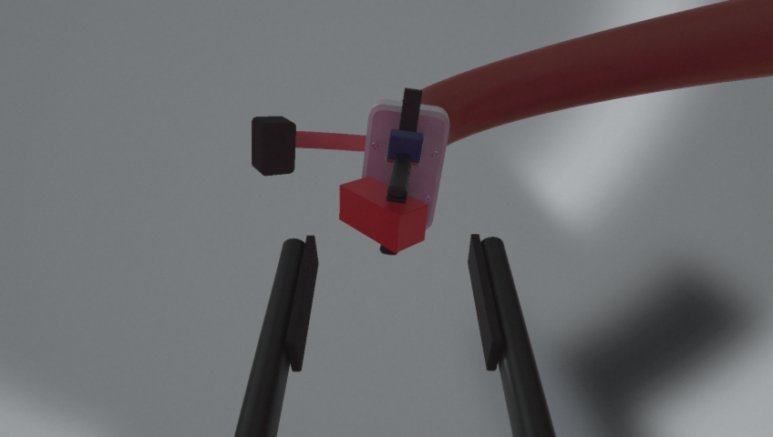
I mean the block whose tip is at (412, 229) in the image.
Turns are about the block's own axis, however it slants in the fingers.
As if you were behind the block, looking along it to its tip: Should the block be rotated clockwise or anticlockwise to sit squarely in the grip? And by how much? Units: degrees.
5.3° anticlockwise
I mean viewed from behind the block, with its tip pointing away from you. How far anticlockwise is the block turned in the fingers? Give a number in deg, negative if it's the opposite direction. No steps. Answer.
-5.3
